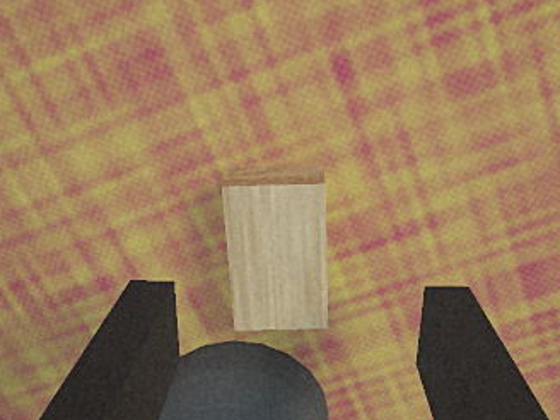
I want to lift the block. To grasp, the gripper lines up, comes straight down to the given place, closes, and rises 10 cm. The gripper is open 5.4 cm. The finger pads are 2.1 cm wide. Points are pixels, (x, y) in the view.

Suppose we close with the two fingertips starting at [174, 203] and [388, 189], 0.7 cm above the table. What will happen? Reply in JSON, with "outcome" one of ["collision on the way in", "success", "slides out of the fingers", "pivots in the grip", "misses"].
{"outcome": "success"}
